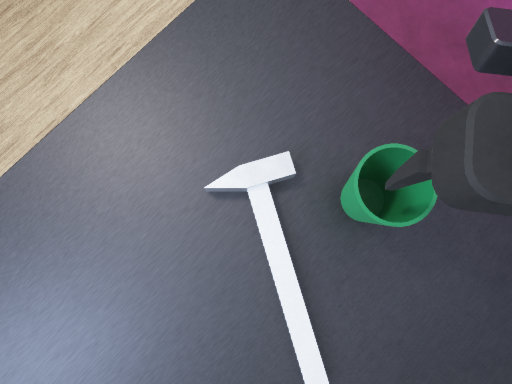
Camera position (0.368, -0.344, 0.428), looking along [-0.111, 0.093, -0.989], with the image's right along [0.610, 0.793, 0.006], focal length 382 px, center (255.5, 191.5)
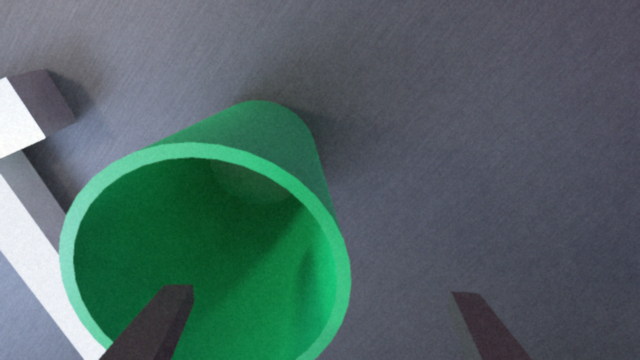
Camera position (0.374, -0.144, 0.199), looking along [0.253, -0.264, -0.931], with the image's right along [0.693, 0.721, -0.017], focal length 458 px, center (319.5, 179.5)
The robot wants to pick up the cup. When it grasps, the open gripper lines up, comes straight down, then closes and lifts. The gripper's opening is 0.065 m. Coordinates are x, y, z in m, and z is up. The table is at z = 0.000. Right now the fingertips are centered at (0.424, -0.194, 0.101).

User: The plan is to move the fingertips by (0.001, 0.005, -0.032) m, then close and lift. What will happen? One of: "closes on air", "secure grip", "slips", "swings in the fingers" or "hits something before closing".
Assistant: secure grip

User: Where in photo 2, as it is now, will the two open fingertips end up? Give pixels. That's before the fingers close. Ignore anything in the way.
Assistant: (234, 226) and (439, 231)

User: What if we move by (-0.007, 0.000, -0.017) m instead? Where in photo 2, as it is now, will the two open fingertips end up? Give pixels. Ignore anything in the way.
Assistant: (192, 242) and (419, 248)

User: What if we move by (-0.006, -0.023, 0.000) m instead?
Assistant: (119, 330) and (364, 337)
